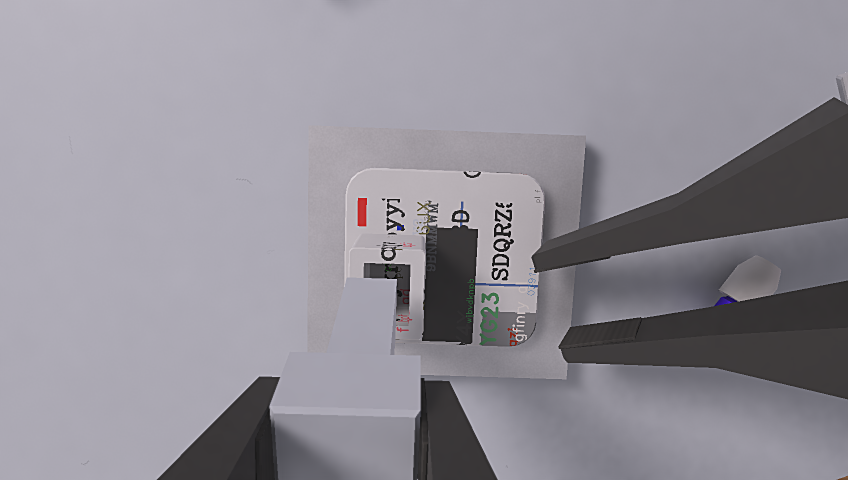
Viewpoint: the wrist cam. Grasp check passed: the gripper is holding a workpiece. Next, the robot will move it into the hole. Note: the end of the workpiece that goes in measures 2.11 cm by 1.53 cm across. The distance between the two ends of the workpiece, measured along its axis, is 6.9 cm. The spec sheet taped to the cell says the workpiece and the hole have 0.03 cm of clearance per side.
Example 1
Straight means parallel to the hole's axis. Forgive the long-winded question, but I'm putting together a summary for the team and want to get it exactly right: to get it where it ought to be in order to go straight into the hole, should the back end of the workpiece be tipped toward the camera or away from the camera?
Toward
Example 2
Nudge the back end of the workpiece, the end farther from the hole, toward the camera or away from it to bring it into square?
Toward the camera
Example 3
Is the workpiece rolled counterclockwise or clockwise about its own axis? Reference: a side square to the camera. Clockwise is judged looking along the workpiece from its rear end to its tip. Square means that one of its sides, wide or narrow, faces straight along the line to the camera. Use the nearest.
counterclockwise
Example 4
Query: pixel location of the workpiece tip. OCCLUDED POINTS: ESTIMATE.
(371, 308)
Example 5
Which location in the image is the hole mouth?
(386, 294)
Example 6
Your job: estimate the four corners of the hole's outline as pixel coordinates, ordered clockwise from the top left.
(363, 262), (410, 264), (408, 326), (362, 324)
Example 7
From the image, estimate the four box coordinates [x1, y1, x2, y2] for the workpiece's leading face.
[346, 277, 396, 338]
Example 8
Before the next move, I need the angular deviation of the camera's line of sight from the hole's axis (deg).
15.2 degrees
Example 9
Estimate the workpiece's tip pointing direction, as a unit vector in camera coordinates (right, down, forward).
[0.00, -0.37, 0.93]
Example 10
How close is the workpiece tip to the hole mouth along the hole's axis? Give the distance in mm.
17.8 mm
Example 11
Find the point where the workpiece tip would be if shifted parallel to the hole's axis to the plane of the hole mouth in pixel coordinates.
(375, 294)
